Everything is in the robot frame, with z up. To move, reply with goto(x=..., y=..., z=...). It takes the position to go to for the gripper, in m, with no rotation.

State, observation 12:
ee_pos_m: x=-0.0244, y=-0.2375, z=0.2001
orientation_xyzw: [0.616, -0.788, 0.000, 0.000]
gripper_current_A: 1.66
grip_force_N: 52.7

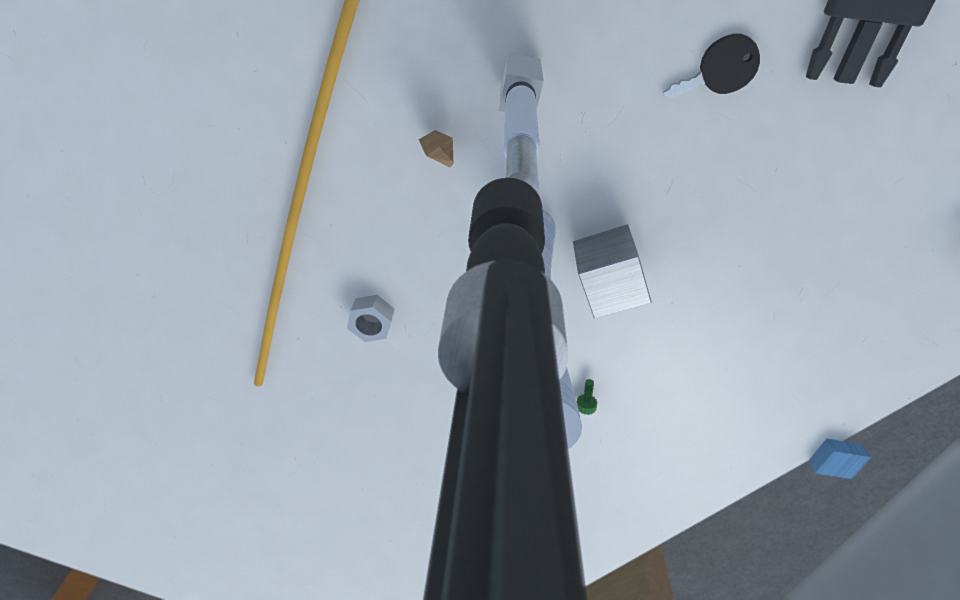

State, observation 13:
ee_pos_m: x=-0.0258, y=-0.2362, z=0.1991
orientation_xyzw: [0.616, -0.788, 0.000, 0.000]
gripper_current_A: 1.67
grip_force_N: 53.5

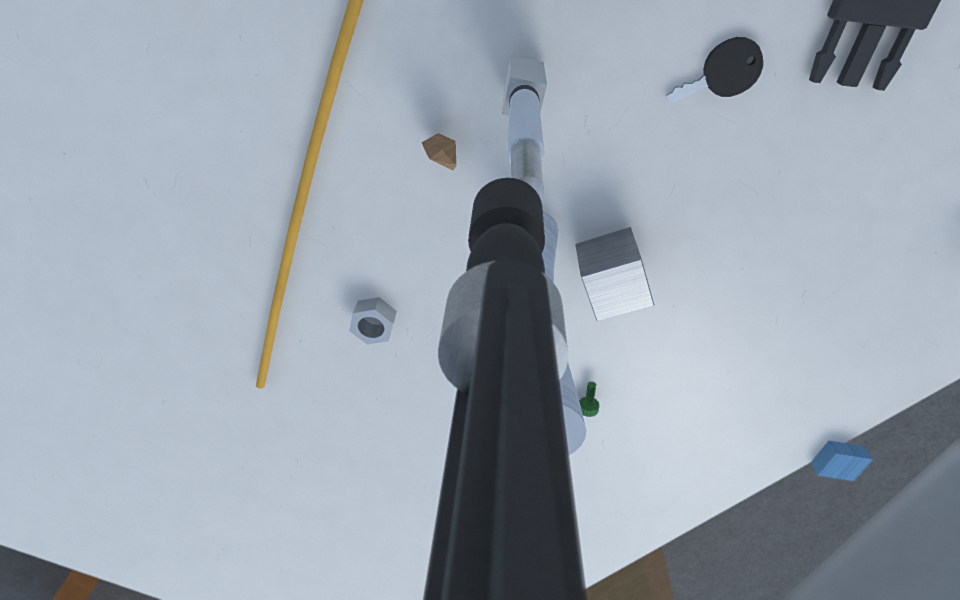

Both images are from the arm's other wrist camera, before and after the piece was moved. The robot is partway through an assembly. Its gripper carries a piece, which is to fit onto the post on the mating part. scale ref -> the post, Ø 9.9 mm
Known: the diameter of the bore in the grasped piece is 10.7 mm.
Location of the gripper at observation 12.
x=-0.0244, y=-0.2375, z=0.2001
